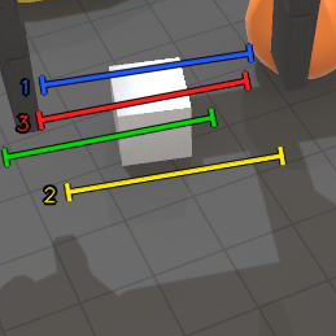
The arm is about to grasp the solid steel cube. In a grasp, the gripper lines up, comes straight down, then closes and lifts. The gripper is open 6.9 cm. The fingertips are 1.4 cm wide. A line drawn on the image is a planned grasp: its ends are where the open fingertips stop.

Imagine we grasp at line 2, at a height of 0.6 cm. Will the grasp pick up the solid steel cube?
No
